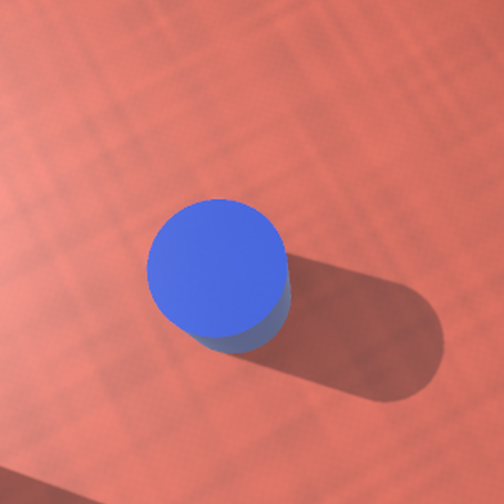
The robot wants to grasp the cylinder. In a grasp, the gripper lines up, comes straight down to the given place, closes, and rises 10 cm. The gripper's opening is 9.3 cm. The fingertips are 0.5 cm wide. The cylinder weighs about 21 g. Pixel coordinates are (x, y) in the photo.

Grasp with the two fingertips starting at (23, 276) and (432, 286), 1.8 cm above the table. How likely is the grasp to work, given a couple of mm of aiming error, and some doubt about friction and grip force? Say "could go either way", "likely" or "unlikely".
likely
